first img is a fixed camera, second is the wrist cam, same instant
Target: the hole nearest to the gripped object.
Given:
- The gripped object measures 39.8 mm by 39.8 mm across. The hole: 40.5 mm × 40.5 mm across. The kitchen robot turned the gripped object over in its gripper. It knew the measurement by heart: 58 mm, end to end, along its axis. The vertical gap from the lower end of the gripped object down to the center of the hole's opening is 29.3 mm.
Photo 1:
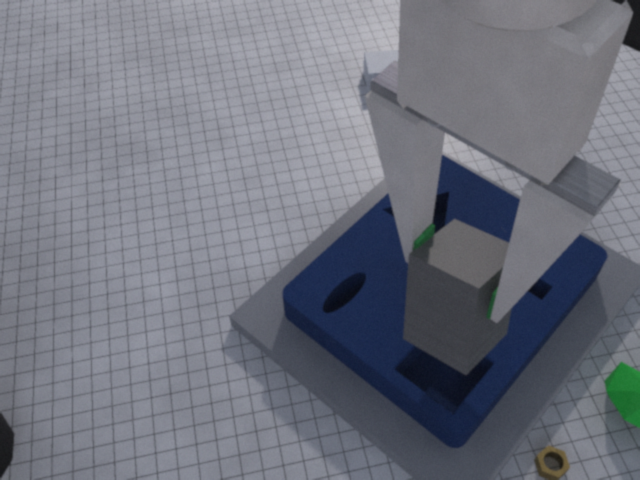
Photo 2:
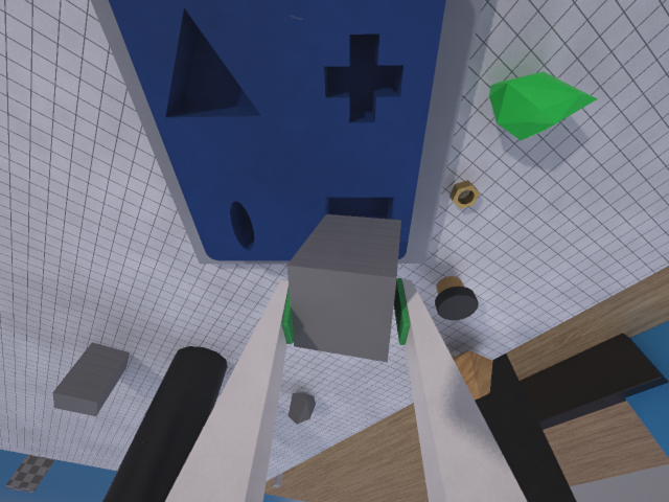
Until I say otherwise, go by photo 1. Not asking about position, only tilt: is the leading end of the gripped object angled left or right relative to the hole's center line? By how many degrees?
right, 5°

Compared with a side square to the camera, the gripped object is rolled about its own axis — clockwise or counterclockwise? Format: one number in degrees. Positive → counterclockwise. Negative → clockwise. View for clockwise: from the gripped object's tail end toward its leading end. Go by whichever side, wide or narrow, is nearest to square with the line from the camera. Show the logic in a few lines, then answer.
Across its leading end, its midline runs from (424, 319) to (487, 354)
Square to the camera, that would run from (418, 330) to (492, 342)
So it's rolled about 29° clockwise
Final answer: -29

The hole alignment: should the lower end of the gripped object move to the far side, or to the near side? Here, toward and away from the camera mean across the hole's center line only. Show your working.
Photo 1: leading end at (455, 336), hole at (444, 365)
Photo 2: leading end at (361, 251), hole at (359, 226)
Let g be the gap along the axis, d the offset away from photo 1's camera, and s the offset to the right in photo 1
s ≈ 1.4 mm
In photo 1 it looks 16.6 mm out along the axis: 0.48 g + 0.88 d = 16.6
In photo 2 it looks 13.5 mm out along the axis: 0.56 g - 0.79 d - 0.27 s = 13.5
Solving: g = 29.0 mm, d = 3.0 mm
Final answer: near side

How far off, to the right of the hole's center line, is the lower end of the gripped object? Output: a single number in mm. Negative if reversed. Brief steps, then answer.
Leading end at (455, 336), hole at (444, 365)
Gap along the axis ≈ 29.3 mm
Pushed straight in, it lands at (448, 361)
Its miss has a component of 2.5 px right
Scale that way ≈ 1.79 px/mm
Offset = 2.5 / 1.79 = 1.4 mm
Final answer: 1.4

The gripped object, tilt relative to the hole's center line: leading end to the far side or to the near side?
near side

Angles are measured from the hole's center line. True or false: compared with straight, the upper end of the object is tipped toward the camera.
False
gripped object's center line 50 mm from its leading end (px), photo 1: (464, 263)
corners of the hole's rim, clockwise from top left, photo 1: (436, 322), (494, 362), (452, 412), (394, 368)
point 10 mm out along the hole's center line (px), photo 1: (446, 357)
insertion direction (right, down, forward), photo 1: [0.02, 0.61, 0.79]
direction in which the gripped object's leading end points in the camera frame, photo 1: [0.02, 0.81, 0.59]
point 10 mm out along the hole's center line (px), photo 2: (359, 235)
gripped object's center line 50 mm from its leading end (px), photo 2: (343, 304)
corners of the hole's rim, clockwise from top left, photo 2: (326, 198), (394, 198), (388, 251), (328, 251)
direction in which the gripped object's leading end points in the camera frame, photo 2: [0.21, -0.44, 0.87]
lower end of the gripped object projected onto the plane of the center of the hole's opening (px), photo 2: (359, 222)
